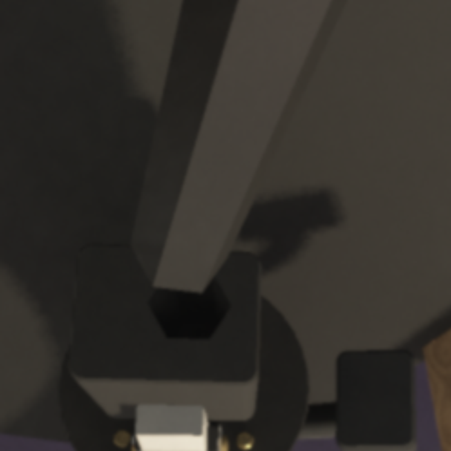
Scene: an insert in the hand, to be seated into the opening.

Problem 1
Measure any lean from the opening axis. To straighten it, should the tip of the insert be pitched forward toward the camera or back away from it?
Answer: The tip should be pitched back away from the camera.
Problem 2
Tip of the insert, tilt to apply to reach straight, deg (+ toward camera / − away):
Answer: -3.0°
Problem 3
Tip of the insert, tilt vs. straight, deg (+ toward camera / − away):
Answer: 3.0°
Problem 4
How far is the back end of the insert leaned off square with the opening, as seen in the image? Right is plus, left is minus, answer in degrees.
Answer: 13.6°
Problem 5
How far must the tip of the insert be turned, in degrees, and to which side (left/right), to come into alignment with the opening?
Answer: 13.6 degrees, right
